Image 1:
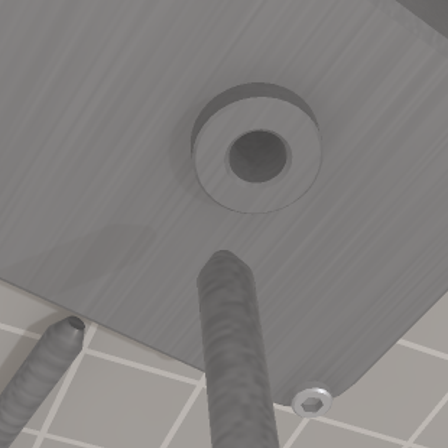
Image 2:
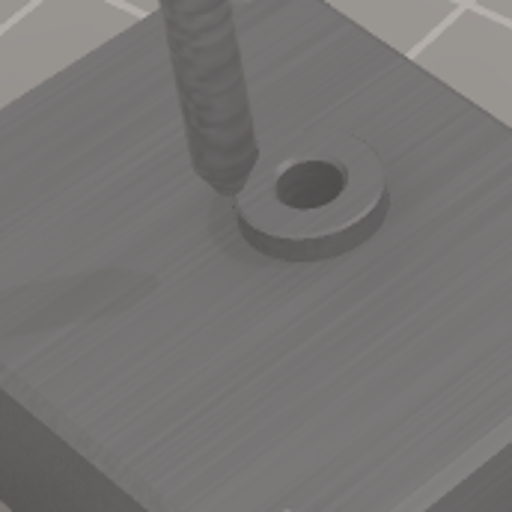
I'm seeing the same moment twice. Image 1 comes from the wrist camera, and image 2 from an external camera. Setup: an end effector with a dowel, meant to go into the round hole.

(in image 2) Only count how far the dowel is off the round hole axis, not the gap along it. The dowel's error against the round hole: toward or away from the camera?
Toward
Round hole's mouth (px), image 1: (258, 160)
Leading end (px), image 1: (223, 260)
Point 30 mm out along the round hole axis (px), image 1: (286, 314)
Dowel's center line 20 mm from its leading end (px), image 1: (236, 369)
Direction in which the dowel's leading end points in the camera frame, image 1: [-0.10, -0.72, 0.69]
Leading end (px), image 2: (229, 184)
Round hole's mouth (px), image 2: (308, 180)
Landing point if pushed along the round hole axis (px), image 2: (239, 238)
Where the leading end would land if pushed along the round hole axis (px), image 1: (218, 223)
